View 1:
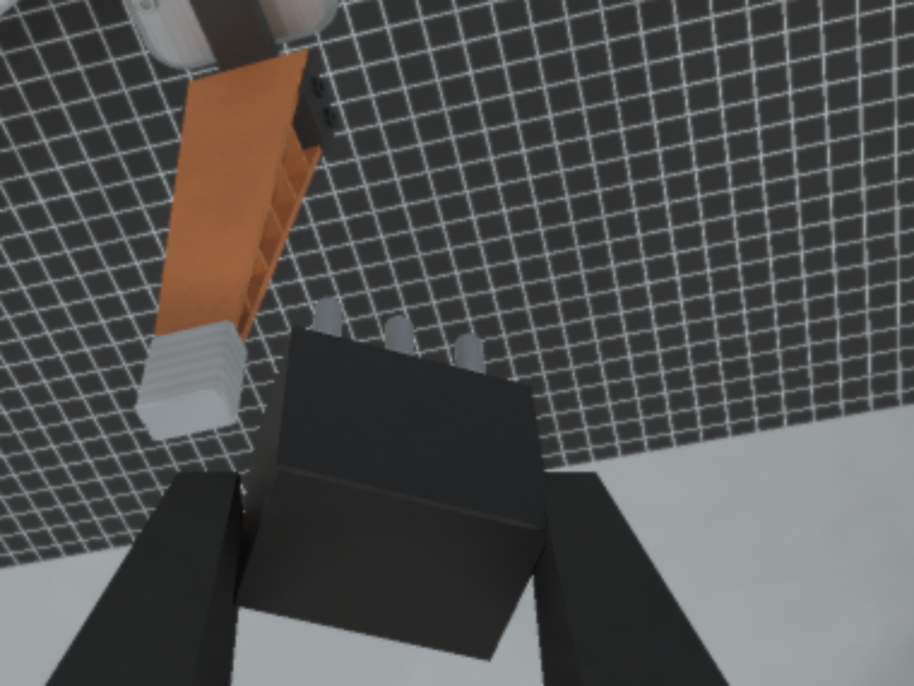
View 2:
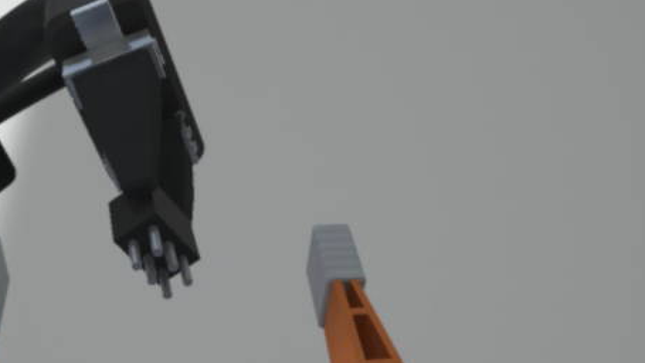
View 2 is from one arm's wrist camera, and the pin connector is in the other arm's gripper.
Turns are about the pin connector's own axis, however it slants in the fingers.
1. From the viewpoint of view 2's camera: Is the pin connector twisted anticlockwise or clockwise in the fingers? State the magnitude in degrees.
Anticlockwise, 17 degrees
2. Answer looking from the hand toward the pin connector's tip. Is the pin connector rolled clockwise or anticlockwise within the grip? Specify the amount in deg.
Clockwise, 17 degrees
